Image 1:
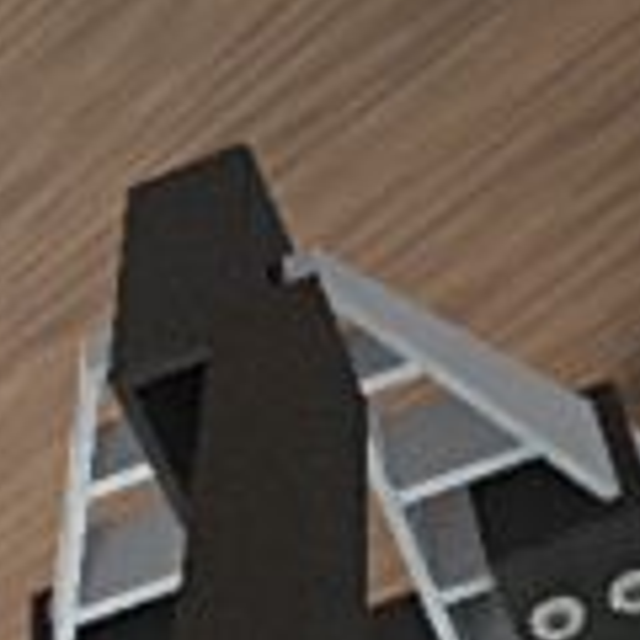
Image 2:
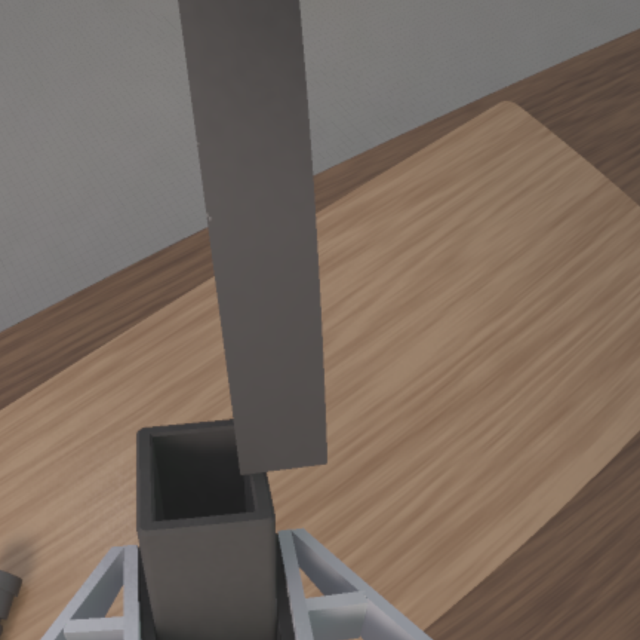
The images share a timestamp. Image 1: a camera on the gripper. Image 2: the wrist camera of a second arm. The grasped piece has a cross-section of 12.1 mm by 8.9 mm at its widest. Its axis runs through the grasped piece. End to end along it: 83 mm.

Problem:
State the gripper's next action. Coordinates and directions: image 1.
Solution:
Tilt the grasped piece's tail end 3° right, pivoting on its tip. Twist it 2° counterclockwise, as seen from its tail end. Move the grasped piece 6.4 mm left and 7.2 mm farther from the camera. Then guide it straight in.
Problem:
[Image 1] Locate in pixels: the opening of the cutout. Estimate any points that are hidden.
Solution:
(216, 432)
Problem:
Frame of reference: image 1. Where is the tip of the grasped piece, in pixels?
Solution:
(291, 353)
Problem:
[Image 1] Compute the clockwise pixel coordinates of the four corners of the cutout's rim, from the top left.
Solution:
(131, 387), (239, 345), (299, 475), (195, 514)
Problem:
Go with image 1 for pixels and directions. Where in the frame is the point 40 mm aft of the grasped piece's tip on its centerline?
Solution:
(277, 616)
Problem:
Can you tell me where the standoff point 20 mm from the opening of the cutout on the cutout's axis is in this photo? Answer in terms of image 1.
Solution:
(216, 550)
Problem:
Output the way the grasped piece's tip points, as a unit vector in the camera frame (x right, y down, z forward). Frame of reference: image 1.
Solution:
[0.01, -0.59, 0.81]
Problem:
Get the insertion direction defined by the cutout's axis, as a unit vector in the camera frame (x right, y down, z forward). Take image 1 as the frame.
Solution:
[-0.05, -0.57, 0.82]
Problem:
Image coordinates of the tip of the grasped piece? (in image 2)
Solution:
(277, 431)
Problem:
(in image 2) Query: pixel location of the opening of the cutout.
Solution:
(200, 470)
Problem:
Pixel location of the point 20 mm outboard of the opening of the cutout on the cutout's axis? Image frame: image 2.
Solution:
(184, 298)
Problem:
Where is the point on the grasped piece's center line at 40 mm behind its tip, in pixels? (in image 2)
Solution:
(240, 52)
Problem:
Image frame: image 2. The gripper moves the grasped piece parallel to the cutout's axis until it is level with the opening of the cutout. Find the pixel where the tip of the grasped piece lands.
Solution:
(277, 434)
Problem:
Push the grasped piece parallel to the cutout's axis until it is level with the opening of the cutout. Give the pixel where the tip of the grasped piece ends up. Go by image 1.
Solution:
(291, 351)
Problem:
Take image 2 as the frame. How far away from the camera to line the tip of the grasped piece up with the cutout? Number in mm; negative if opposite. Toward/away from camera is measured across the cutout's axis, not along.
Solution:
-4.9
